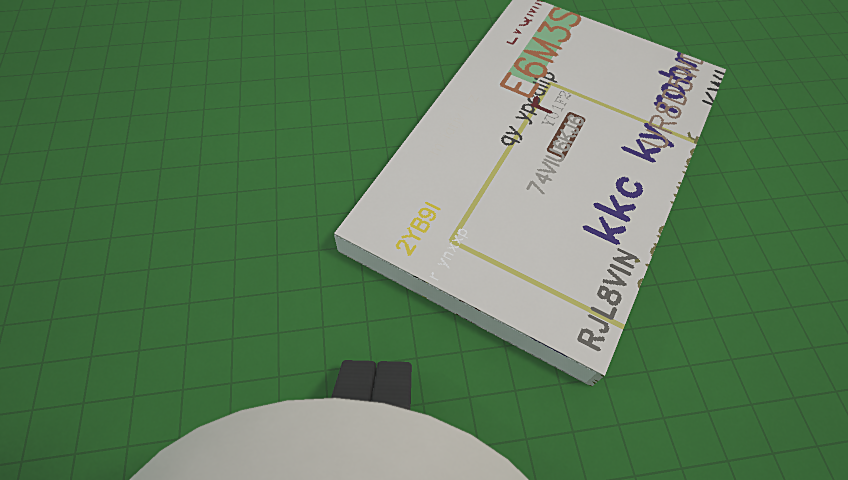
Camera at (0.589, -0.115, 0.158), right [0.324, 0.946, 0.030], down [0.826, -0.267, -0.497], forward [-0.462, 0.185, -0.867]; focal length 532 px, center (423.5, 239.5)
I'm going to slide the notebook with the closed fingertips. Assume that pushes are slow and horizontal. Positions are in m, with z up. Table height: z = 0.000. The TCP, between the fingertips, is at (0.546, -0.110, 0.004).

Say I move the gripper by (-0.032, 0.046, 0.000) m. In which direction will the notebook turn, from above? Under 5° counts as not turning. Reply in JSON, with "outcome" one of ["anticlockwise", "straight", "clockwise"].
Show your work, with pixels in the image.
The push goes from (376, 374) to (482, 240).
In the image, it goes mostly up.
The center of mass is at (548, 153).
The push's line passes through the center of mass.
Pushing up, through the center of mass, slides it with almost no turn.
Answer: {"outcome": "straight"}

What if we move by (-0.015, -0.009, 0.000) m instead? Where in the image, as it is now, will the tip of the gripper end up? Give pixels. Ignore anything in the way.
(333, 337)

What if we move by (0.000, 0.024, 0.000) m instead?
(454, 348)
